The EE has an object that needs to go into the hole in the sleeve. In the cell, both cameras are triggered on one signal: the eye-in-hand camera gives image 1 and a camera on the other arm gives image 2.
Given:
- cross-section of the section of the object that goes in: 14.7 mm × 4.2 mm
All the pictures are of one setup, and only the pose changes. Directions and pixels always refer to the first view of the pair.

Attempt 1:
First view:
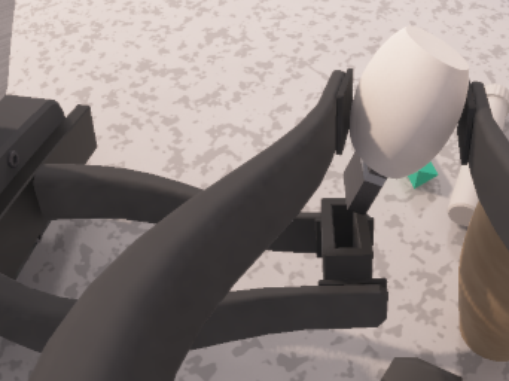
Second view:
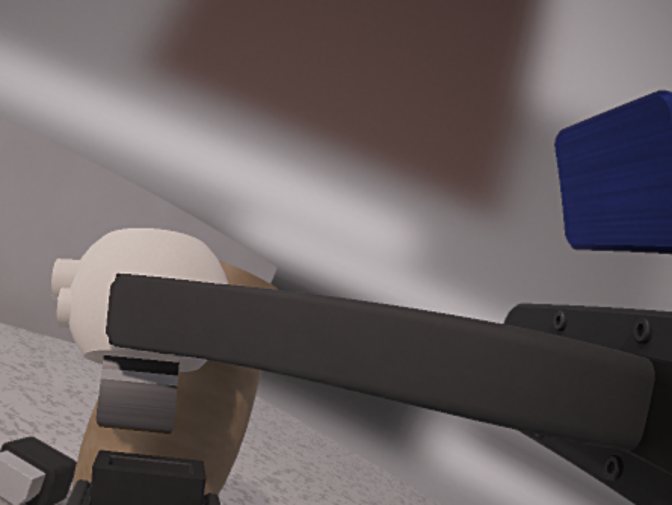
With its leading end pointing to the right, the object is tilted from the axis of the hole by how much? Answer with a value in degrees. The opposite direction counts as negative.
-24.0
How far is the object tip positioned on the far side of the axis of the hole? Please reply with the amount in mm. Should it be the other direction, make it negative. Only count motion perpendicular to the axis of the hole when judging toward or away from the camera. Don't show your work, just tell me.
3.9
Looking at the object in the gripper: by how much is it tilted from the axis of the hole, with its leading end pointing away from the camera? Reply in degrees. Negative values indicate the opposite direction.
-2.7
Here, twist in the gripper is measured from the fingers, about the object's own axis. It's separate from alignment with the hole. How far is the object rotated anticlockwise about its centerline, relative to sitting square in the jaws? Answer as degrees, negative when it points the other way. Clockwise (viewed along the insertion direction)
12.8
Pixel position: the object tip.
(352, 194)
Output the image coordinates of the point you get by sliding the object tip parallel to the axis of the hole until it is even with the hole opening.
(352, 214)
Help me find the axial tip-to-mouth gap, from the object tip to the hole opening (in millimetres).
6.0

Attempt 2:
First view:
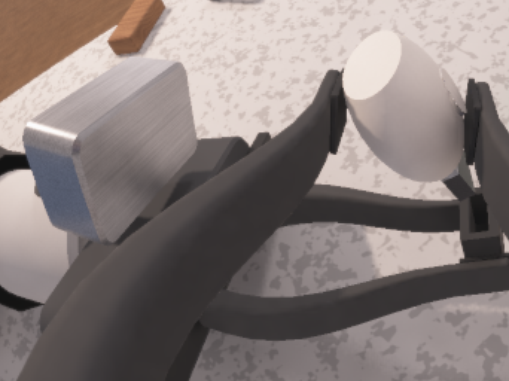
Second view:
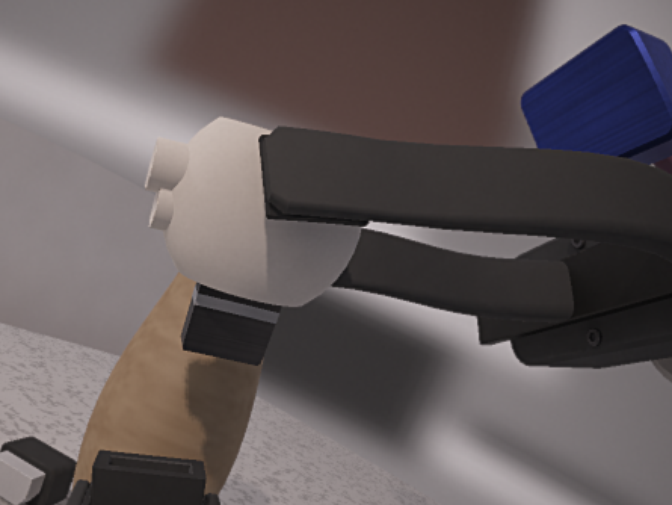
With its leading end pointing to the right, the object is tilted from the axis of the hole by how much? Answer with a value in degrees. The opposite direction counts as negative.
19.3
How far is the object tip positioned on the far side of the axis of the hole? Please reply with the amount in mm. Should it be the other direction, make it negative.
-10.1
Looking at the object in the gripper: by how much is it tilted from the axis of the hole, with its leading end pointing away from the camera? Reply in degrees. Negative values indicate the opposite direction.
6.6
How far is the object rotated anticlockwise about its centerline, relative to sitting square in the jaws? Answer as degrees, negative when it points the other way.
8.1
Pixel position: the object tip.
(463, 176)
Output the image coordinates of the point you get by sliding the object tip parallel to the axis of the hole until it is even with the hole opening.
(477, 238)
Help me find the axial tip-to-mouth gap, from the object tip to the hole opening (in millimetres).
22.5

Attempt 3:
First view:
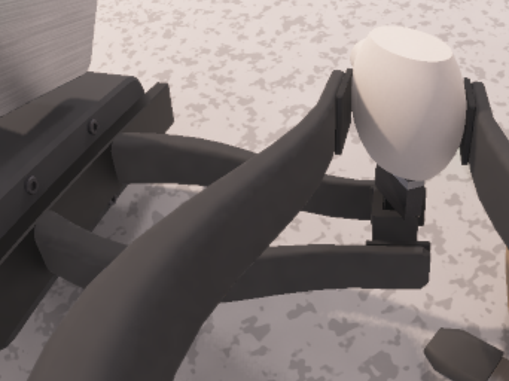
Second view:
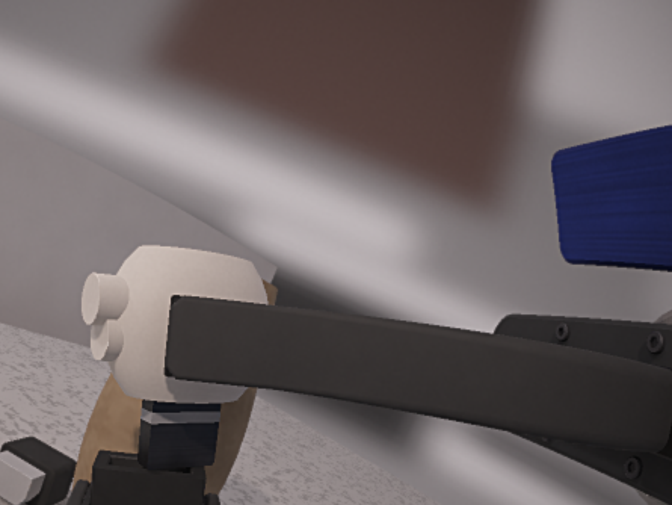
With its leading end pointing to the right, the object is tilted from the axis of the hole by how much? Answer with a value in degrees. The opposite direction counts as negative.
-2.4
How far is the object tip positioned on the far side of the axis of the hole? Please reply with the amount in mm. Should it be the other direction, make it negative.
-4.9
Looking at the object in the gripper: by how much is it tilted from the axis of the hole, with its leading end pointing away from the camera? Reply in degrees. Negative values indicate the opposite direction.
-0.7
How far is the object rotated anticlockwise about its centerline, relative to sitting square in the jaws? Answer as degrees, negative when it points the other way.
31.1
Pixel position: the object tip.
(397, 201)
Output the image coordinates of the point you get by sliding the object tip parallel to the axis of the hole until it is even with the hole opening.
(397, 202)
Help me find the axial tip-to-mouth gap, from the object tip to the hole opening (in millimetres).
0.3

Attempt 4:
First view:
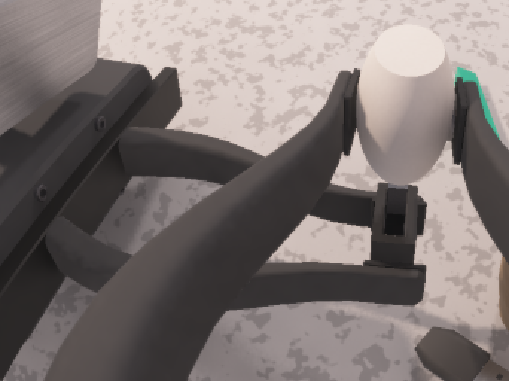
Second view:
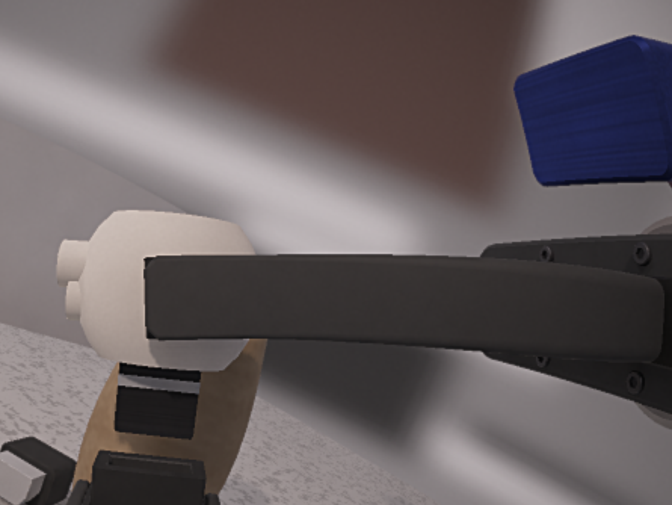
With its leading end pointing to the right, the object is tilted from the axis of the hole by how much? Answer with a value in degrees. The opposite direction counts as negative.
-0.3
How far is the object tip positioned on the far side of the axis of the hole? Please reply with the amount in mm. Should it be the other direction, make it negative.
0.0
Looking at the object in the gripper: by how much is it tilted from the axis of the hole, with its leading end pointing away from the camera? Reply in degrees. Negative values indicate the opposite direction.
0.0
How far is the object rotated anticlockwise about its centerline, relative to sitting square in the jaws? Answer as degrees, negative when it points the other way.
0.0
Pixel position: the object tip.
(397, 193)
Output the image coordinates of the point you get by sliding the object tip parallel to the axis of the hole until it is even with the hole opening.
(396, 211)
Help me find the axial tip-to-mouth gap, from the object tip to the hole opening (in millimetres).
6.2

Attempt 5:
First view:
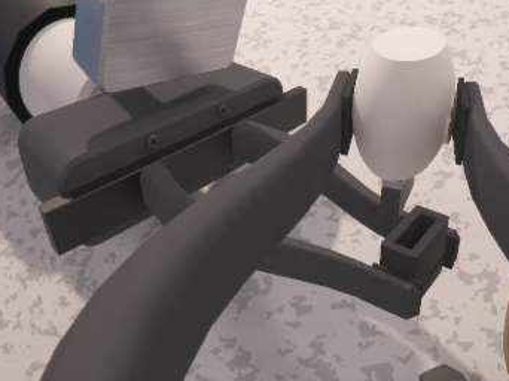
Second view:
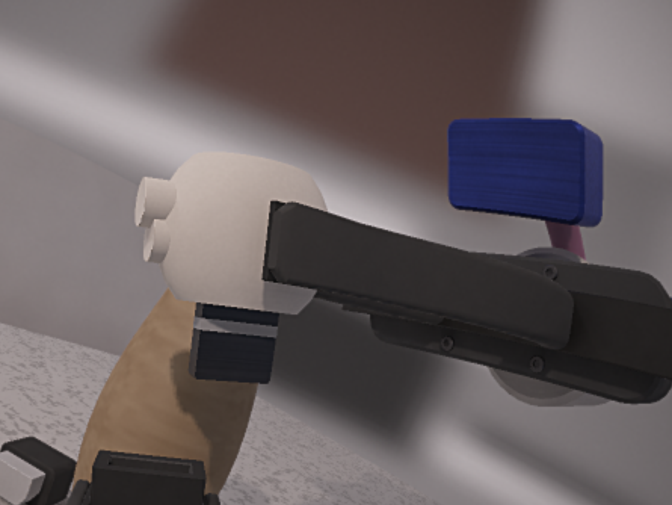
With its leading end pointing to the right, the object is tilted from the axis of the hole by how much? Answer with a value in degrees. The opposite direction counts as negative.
0.0
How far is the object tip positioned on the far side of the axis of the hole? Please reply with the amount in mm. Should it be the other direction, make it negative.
-11.5
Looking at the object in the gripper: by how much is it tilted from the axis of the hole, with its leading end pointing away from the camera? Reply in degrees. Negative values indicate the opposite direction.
0.0
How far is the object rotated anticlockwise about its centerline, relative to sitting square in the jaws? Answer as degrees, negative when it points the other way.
-12.5
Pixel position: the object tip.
(397, 201)
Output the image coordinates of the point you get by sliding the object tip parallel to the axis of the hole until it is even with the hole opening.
(393, 256)
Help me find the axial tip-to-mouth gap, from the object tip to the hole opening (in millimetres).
17.8

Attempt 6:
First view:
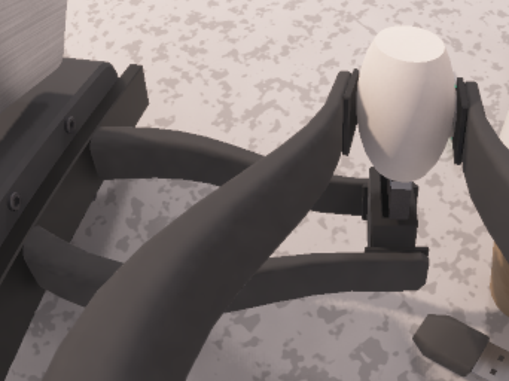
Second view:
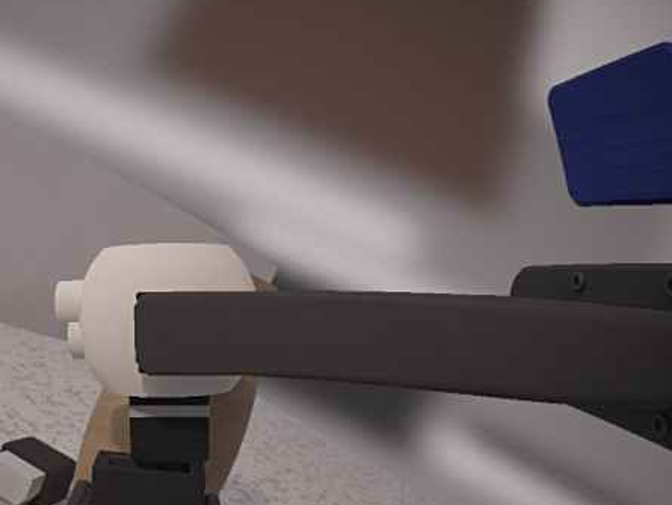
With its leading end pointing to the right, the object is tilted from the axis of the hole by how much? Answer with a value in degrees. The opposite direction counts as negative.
0.7
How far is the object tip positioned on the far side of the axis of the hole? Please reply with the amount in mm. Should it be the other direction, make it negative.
-3.6
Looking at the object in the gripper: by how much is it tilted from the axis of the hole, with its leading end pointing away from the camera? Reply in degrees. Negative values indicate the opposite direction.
-7.2
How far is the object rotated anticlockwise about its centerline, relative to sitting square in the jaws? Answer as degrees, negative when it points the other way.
5.3
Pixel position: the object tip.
(397, 201)
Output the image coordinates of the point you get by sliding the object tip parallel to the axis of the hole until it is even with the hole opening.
(396, 205)
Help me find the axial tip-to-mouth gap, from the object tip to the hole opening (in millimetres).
1.3
